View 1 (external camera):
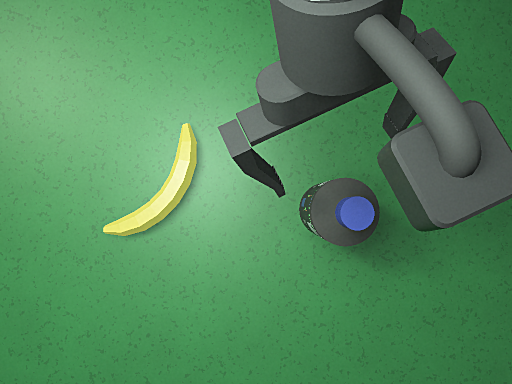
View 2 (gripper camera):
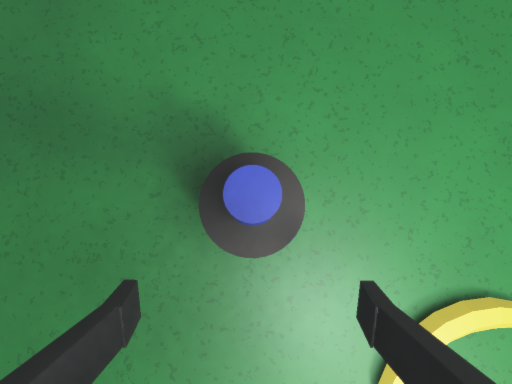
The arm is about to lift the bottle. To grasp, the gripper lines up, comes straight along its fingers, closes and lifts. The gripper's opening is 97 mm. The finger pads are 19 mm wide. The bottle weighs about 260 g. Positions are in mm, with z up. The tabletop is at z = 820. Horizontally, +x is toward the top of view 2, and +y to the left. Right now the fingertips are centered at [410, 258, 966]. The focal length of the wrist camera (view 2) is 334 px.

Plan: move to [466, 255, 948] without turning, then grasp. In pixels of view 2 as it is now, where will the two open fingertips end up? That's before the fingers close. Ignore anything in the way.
[162, 181] and [347, 183]

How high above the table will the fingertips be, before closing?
128 mm

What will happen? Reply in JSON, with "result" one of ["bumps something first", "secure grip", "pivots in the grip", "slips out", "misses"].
{"result": "secure grip"}
